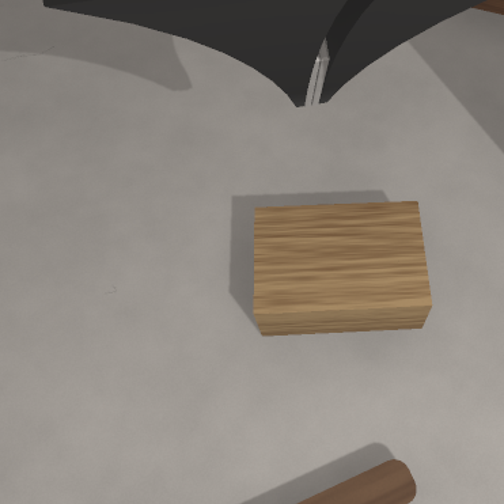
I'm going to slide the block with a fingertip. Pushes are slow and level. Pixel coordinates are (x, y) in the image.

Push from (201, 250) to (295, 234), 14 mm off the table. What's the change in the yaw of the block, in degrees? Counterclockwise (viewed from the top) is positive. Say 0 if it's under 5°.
-12

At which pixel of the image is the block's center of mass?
(339, 268)

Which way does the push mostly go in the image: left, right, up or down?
right
